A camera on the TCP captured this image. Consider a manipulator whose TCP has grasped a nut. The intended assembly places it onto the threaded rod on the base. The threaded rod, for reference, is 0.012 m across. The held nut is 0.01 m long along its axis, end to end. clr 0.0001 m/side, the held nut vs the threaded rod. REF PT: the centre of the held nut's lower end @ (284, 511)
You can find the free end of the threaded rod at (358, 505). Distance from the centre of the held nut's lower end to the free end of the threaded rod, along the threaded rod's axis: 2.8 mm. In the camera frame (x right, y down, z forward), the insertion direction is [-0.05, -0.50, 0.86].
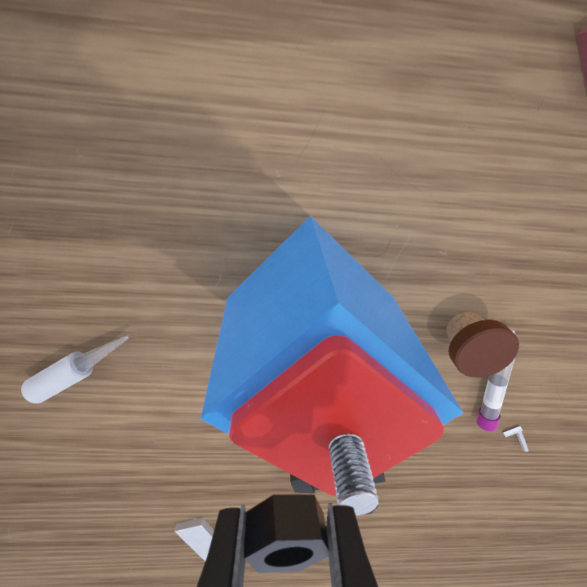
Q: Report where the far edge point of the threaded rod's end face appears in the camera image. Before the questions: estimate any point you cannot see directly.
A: (359, 515)

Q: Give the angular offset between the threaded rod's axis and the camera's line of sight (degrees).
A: 63

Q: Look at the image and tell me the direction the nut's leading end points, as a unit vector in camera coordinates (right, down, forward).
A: [-0.12, -0.56, 0.82]

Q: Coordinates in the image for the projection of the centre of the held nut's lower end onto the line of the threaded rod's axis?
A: (361, 515)

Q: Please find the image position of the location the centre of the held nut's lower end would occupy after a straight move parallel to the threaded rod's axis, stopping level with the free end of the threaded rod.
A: (284, 501)

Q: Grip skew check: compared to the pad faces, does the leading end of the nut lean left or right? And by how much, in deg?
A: 6° left

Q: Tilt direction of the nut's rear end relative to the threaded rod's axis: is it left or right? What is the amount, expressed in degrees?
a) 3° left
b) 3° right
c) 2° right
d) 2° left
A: b

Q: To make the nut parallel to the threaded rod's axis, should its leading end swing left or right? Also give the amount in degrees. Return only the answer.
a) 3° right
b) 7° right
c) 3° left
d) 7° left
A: a

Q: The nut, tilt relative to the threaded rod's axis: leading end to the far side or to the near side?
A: Near side

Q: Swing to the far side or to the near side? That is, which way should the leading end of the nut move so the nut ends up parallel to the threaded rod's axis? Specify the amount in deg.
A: 5° to the far side

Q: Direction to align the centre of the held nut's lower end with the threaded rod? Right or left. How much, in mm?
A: 21 mm right

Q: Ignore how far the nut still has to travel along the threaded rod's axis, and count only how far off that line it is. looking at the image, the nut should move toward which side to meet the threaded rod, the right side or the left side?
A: the right side

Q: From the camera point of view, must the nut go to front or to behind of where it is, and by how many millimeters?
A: To behind, 7 mm

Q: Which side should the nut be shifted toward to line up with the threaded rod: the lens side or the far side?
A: the far side

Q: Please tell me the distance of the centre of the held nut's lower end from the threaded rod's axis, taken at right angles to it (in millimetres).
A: 22
